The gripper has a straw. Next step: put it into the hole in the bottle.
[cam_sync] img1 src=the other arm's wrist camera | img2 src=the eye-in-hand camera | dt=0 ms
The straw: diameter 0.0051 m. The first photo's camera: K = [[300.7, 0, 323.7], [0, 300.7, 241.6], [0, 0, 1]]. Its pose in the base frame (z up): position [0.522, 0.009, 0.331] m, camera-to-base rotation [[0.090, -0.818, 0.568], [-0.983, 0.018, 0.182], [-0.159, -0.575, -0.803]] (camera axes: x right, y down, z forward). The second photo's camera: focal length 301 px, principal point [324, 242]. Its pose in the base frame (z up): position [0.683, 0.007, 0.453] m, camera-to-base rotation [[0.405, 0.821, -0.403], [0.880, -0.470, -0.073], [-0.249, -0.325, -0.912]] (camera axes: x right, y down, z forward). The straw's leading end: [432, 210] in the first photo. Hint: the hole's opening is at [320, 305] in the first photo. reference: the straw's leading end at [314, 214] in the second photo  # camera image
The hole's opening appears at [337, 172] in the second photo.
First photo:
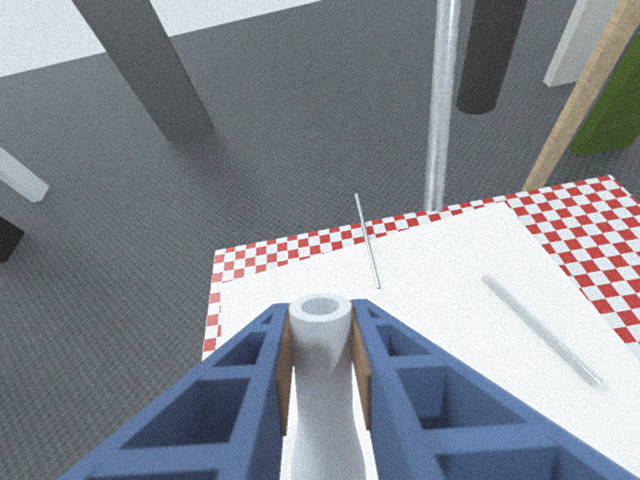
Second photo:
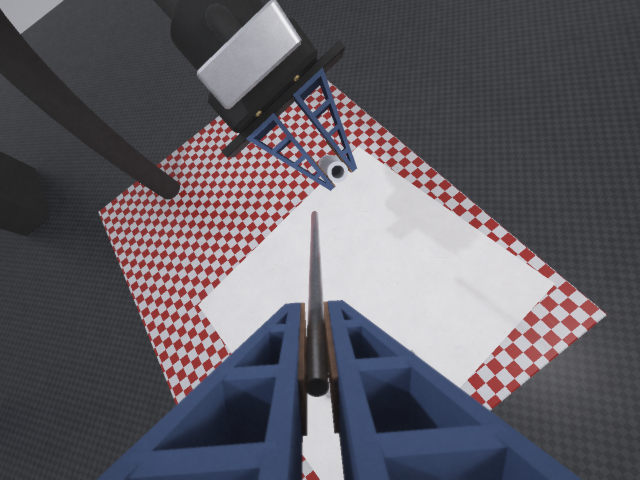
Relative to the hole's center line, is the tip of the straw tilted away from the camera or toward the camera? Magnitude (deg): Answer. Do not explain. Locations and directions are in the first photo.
toward, 1.3°
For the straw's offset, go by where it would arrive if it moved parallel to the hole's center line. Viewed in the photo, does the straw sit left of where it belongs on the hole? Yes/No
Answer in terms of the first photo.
No
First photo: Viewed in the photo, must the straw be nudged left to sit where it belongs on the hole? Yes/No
Yes
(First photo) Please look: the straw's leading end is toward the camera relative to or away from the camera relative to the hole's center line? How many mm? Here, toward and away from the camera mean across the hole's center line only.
away, 16.3 mm
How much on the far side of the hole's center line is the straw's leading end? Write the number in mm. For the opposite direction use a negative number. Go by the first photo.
16.3
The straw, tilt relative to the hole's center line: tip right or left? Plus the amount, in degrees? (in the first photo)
left, 1.6°
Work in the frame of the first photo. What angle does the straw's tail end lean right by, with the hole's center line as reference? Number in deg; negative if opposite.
1.6
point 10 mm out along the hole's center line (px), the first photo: [318, 268]
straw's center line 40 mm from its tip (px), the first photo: [445, 43]
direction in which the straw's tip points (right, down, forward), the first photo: [0.01, 0.97, 0.24]
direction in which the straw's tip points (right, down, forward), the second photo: [-0.03, -0.32, 0.95]
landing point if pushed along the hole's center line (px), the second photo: [314, 209]
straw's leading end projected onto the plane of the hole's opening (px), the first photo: [429, 284]
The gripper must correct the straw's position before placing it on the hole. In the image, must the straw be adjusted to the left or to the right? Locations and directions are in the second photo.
To the right
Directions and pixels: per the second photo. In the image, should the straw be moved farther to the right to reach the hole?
Yes
